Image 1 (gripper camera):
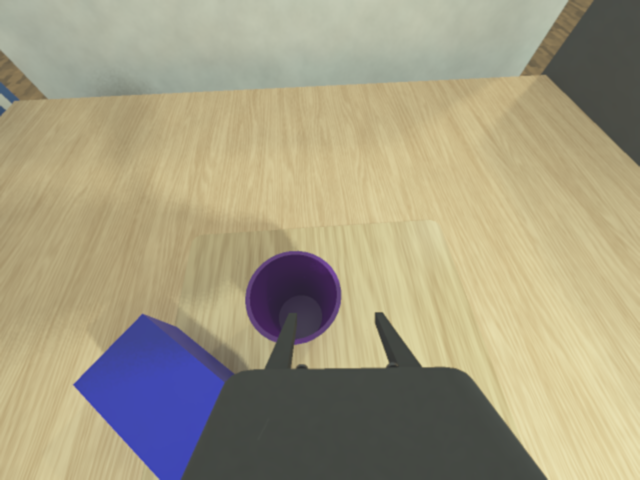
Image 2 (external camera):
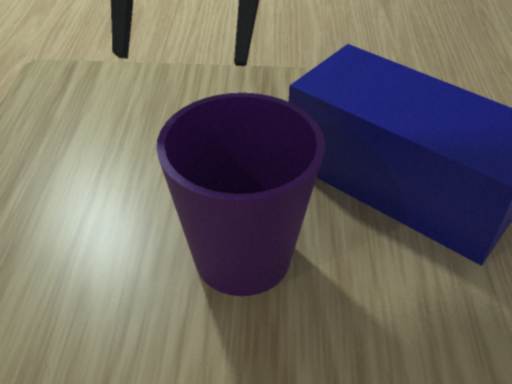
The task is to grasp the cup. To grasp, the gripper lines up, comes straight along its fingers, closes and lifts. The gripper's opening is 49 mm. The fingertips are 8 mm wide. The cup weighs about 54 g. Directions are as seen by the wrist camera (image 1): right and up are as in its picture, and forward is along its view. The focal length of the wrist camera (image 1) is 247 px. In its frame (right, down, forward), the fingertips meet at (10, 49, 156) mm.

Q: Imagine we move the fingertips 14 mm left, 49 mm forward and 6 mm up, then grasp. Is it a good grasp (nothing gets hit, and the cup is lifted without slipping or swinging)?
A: Yes.
